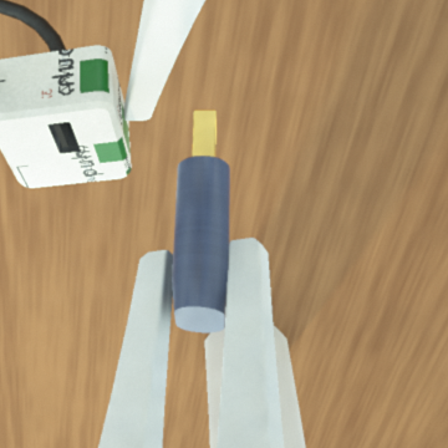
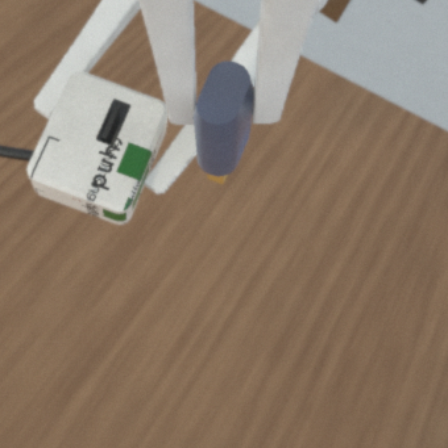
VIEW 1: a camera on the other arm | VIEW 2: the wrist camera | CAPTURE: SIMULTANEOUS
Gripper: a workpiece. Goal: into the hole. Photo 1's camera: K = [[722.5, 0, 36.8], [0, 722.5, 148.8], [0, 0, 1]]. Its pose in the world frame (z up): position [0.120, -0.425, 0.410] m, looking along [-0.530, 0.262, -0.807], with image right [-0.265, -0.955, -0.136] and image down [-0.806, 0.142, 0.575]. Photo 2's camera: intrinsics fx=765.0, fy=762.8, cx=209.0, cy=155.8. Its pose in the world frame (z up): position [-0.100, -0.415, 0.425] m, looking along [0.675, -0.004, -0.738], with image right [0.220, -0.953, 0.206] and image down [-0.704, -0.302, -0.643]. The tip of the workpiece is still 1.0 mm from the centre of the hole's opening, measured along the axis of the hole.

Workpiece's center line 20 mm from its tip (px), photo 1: (202, 210)

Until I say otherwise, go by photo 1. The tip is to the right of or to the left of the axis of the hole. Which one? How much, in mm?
30 mm right
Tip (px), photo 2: (223, 161)
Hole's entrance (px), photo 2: (113, 122)
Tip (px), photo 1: (205, 125)
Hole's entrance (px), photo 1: (64, 138)

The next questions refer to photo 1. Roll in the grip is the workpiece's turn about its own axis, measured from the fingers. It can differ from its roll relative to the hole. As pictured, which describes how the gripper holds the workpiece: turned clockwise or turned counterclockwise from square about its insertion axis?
It's held turned clockwise from square.

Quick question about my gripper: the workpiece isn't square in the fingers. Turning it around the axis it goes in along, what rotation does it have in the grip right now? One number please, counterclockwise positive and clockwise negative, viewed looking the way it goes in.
-23°
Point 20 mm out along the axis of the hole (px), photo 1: (64, 219)
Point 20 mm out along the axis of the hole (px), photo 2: (112, 92)
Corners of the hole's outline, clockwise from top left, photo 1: (46, 124), (70, 121), (81, 151), (59, 154)

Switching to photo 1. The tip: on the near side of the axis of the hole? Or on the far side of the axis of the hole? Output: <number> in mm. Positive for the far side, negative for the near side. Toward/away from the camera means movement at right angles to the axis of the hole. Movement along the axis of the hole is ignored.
-3

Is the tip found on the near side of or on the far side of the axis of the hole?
Near side
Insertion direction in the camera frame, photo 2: [-0.10, 0.31, 0.95]
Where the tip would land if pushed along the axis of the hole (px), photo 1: (204, 121)
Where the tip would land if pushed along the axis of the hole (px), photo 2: (223, 162)

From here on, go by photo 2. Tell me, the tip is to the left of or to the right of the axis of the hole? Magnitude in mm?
30 mm right

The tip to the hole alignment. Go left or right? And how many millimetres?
30 mm left
